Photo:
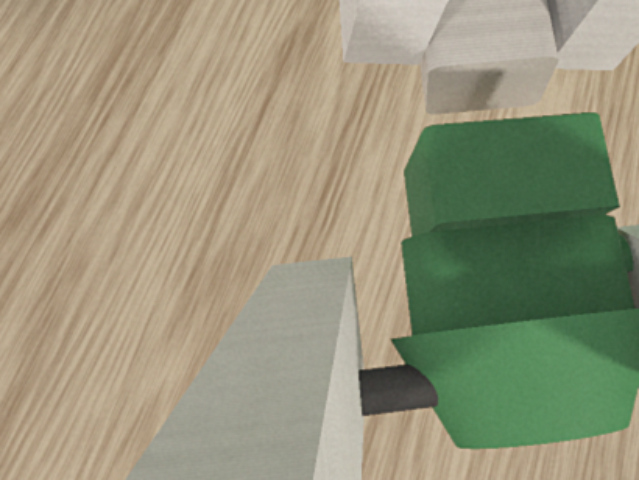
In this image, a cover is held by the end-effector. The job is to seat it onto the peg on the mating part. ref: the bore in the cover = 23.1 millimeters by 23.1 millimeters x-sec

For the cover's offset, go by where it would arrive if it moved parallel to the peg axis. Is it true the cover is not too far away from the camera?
Yes

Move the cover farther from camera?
Yes

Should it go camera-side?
No.

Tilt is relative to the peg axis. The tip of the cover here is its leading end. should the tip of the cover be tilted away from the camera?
yes

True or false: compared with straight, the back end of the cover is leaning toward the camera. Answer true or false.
false

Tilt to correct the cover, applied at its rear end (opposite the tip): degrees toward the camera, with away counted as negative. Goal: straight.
2.8°
